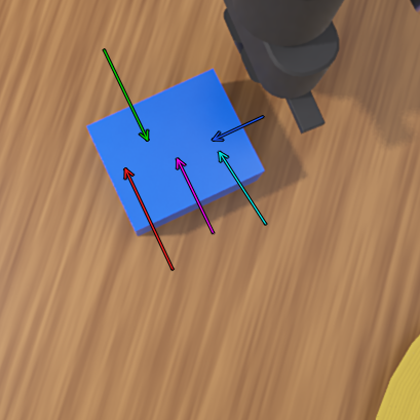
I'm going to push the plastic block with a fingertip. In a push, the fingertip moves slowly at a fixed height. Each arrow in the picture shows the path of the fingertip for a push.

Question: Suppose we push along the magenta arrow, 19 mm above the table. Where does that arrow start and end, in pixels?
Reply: From (213, 232) to (177, 159)

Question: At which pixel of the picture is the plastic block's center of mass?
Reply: (174, 154)

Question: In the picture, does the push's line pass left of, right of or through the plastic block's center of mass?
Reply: Through it

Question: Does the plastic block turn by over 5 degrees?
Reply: No.
